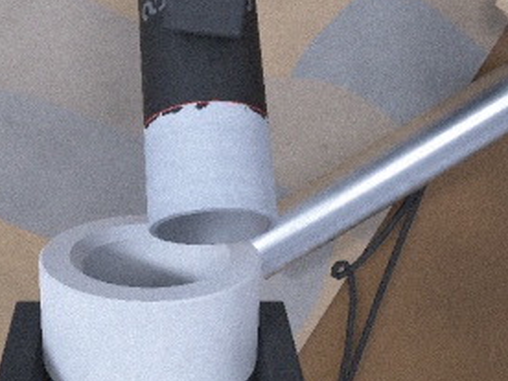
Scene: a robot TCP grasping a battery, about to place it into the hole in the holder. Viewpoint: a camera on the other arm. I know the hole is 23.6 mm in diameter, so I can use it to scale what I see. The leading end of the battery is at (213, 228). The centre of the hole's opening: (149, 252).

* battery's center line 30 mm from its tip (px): (201, 63)
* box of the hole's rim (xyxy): [81, 227, 218, 282]
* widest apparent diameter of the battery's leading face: 130 px
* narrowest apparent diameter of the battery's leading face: 37 px
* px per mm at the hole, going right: 5.8
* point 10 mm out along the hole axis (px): (149, 197)
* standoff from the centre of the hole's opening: 7.0 mm
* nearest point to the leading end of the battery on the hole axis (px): (149, 214)
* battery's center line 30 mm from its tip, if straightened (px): (217, 42)
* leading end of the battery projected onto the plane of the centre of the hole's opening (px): (212, 268)
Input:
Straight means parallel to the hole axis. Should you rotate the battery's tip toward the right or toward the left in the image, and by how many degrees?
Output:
Toward the left, 3.9°
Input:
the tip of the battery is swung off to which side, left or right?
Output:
right
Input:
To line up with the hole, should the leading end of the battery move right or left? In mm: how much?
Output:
left, 10.5 mm
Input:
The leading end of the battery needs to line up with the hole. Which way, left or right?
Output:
left
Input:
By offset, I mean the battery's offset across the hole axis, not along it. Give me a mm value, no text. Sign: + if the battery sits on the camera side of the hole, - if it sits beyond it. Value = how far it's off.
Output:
6.2
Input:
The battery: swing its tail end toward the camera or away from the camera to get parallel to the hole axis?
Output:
toward
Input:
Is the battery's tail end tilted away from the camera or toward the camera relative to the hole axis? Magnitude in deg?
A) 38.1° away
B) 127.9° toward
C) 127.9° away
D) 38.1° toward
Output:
A
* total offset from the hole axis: 12.2 mm
